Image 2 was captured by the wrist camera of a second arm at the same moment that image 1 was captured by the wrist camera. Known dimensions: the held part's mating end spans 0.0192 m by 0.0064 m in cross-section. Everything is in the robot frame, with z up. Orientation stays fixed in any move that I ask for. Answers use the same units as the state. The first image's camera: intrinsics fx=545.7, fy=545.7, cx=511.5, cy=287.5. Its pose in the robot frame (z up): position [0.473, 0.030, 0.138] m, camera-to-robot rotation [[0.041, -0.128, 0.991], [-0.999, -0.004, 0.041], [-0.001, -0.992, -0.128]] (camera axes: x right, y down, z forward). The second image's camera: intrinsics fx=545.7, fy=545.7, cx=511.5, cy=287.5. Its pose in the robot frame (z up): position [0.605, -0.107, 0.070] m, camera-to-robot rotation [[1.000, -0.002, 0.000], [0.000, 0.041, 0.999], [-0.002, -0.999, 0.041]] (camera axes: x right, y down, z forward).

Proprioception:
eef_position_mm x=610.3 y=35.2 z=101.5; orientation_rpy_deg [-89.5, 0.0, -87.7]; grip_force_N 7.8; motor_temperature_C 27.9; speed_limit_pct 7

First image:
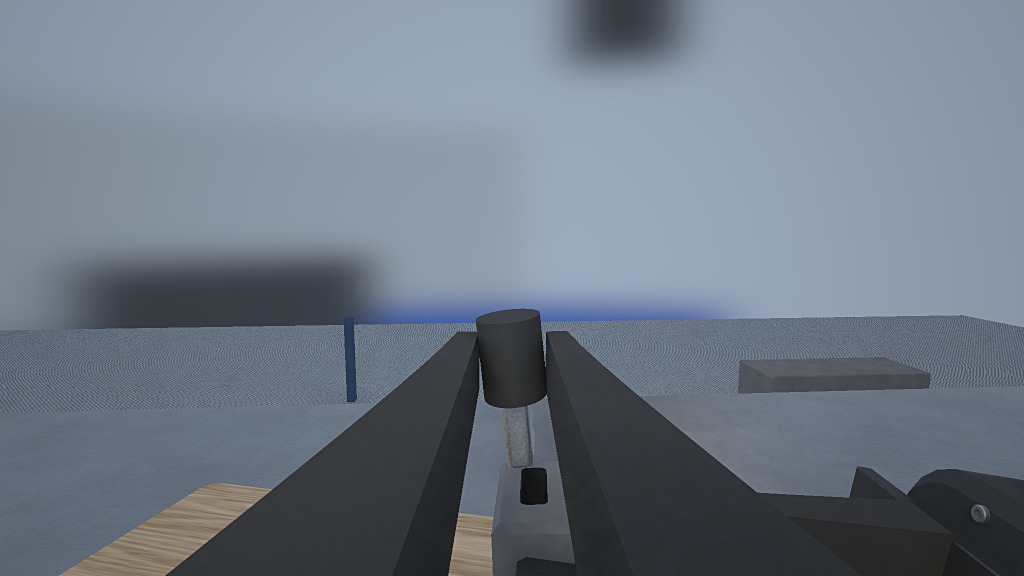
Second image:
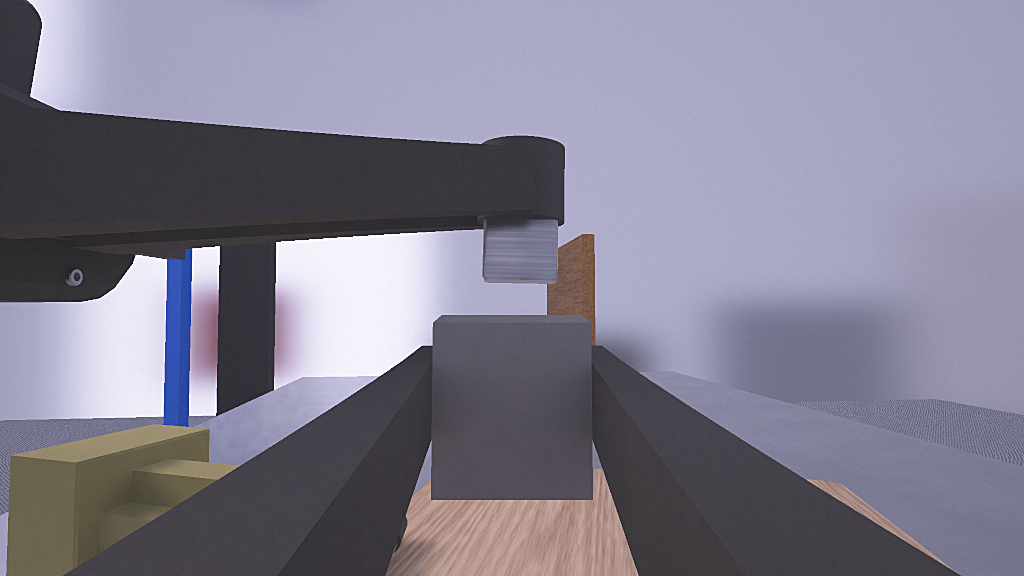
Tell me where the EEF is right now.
x=610.3 y=35.2 z=101.5
